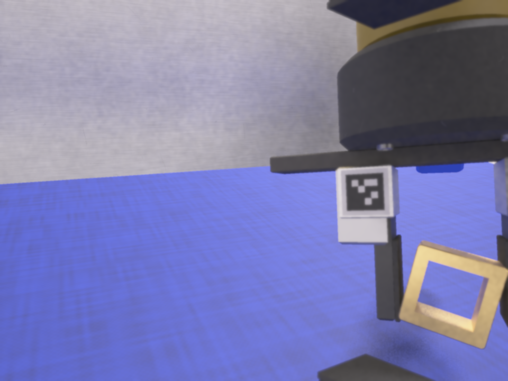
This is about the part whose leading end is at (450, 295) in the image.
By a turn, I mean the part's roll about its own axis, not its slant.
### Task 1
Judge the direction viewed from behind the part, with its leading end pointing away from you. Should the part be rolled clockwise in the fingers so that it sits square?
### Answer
Yes
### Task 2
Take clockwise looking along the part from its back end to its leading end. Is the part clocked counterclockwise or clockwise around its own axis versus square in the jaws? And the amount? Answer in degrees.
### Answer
16.5° counterclockwise
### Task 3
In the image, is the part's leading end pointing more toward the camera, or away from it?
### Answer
Toward
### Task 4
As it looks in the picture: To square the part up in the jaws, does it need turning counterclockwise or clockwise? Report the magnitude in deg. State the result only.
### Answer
16.5° counterclockwise
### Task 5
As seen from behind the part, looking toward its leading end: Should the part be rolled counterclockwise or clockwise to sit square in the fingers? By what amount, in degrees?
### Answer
16.5° clockwise
